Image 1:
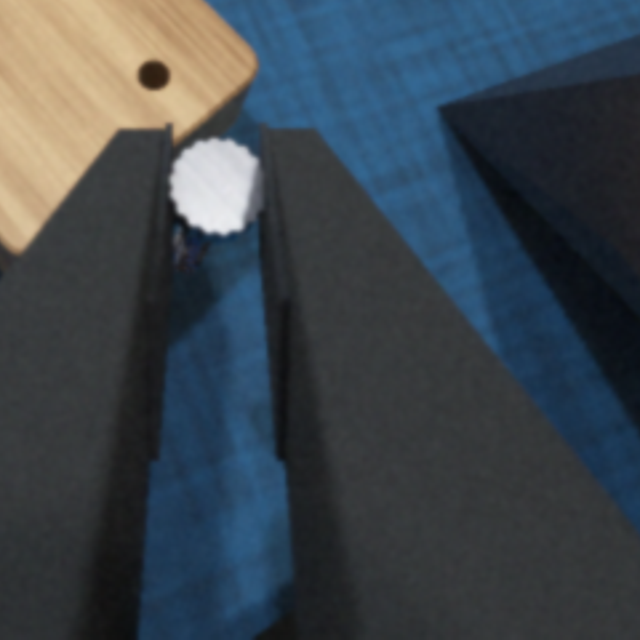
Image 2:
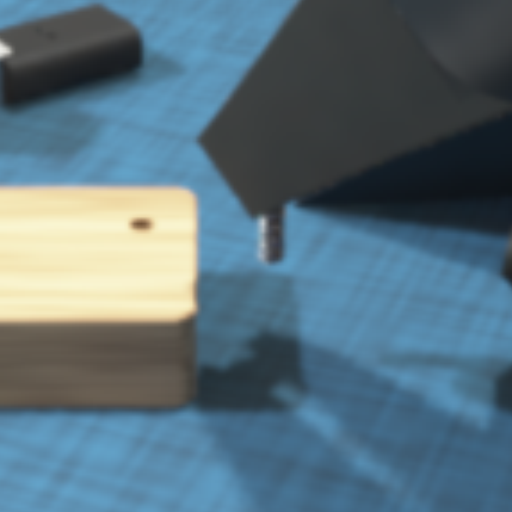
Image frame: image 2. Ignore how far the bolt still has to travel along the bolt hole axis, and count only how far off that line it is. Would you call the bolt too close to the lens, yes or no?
Yes

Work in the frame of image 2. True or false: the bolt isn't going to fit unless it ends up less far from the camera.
False

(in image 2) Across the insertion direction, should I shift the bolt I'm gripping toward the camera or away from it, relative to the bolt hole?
I should shift it away from the camera.

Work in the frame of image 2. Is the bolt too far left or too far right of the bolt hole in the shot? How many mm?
Right, 20.5 mm

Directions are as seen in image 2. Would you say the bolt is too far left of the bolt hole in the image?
No

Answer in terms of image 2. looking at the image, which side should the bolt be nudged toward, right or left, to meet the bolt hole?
left
